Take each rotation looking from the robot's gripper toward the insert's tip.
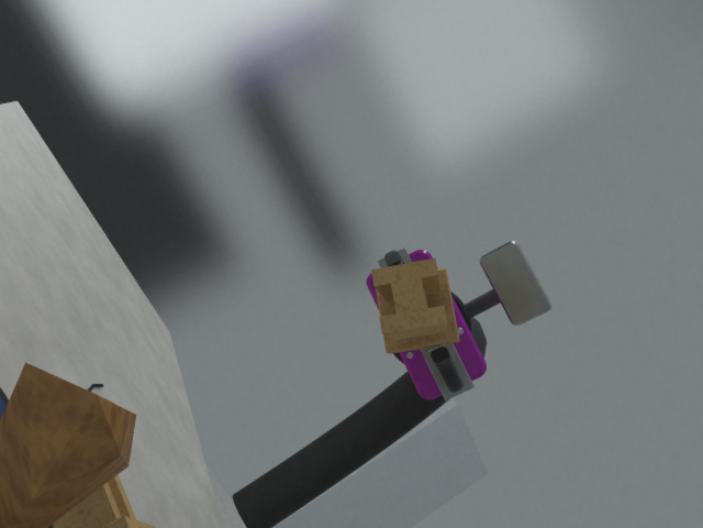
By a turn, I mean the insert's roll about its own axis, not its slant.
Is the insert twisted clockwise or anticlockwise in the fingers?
anticlockwise
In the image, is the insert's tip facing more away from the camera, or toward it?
toward
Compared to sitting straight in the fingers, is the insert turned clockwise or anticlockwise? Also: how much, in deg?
anticlockwise, 16.2°
